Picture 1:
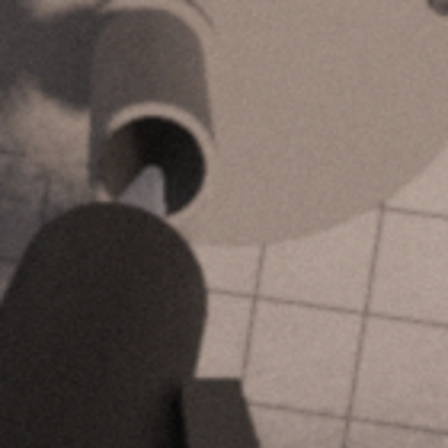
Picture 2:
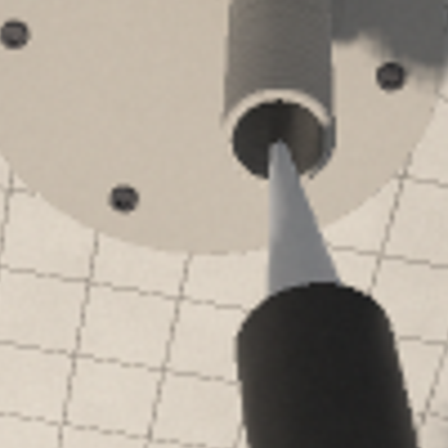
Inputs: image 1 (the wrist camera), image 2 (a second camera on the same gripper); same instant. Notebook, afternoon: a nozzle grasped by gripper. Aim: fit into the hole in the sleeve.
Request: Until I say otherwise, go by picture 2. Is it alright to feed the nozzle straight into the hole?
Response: No. Swing the nozzle's tail end 6 degrees to the left and 5 degrees nearer to the camera, pivoting on its tip. Then push it straight in.

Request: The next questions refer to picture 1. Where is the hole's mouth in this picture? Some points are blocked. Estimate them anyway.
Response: [152, 167]

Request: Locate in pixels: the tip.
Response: [152, 175]

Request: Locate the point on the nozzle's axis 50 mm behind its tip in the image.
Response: [91, 356]

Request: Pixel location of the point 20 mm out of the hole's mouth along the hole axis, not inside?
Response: [154, 242]

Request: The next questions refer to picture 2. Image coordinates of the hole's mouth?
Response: [278, 140]

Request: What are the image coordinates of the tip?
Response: [278, 148]

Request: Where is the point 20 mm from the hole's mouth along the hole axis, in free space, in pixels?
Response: [278, 228]

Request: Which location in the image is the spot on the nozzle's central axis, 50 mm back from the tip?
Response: [330, 430]

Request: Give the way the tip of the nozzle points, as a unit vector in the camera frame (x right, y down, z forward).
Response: [-0.14, -0.64, 0.75]

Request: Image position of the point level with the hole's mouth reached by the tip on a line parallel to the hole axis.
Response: [278, 139]

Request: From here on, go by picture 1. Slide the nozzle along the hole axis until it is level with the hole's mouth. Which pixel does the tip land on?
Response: [152, 168]
